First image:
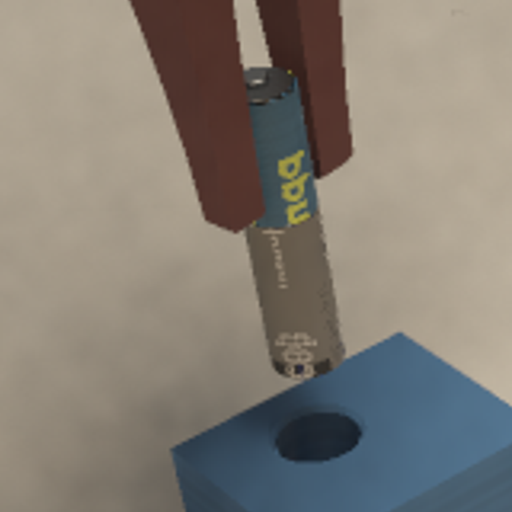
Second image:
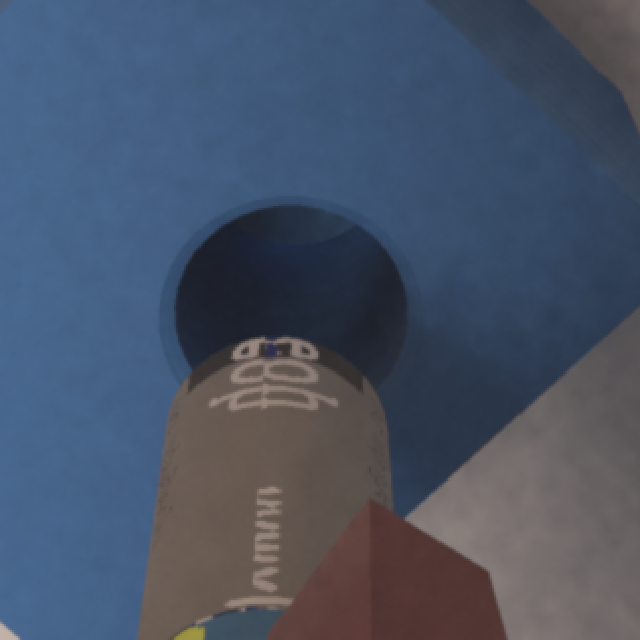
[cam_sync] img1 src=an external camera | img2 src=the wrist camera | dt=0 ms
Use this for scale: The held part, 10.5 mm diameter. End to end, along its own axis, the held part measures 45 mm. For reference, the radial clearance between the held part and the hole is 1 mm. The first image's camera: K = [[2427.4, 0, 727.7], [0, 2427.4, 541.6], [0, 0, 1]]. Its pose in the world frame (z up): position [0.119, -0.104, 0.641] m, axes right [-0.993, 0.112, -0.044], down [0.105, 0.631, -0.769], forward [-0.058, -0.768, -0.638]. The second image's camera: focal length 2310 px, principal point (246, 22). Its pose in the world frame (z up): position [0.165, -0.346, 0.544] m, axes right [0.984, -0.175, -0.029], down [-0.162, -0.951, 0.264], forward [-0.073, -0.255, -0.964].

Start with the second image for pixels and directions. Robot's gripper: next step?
It's lined up and straight, so guide it straight in.
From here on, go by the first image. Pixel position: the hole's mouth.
(317, 433)
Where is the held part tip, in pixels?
(308, 359)
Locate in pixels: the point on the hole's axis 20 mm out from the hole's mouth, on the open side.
(295, 319)
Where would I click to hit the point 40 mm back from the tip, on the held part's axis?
(261, 111)
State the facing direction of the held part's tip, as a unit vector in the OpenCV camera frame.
[0.04, 0.77, 0.63]
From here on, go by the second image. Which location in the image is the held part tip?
(276, 435)
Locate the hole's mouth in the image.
(291, 320)
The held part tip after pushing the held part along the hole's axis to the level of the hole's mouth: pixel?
(280, 330)
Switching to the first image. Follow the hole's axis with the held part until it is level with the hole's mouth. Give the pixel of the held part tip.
(322, 431)
